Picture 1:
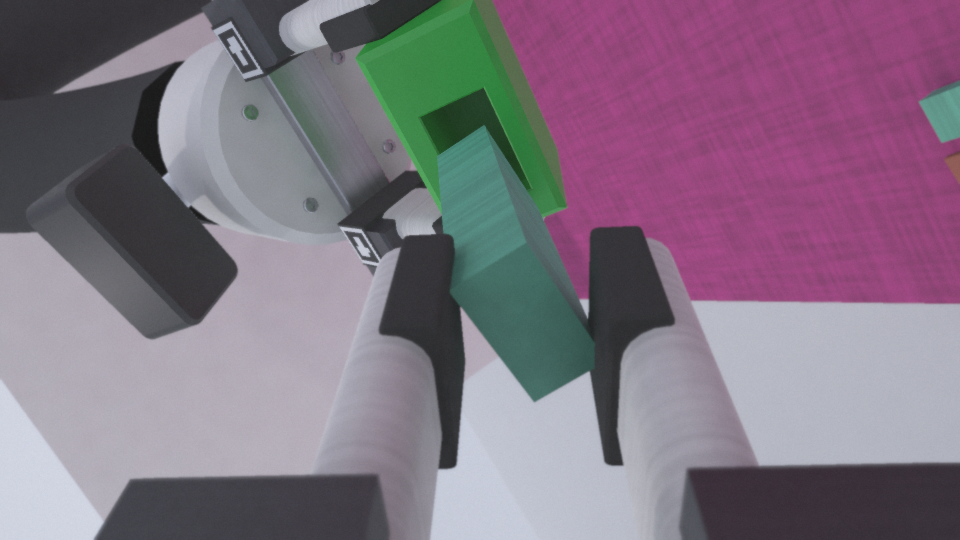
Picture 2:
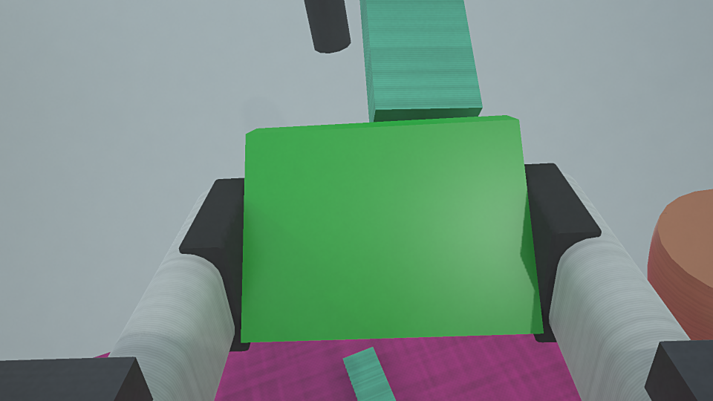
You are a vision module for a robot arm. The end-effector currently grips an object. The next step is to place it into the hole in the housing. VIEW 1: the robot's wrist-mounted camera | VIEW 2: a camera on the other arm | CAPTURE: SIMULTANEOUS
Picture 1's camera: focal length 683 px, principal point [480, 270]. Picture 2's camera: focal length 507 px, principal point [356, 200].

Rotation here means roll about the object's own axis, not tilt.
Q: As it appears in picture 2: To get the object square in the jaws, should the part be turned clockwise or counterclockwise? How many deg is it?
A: counterclockwise, 29°
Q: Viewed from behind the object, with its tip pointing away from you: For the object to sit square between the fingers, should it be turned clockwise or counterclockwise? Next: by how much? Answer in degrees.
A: clockwise, 29°
